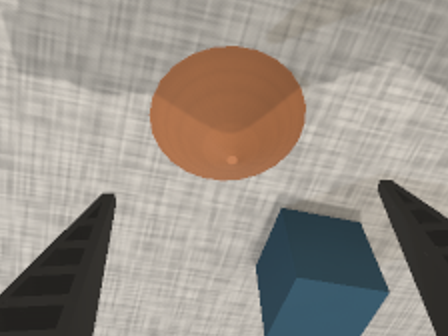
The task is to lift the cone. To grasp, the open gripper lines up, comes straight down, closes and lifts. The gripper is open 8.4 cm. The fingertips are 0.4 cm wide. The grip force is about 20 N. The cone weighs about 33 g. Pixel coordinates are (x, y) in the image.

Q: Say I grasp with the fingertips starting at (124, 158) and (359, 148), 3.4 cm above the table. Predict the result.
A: The fingers miss it, and close on air.
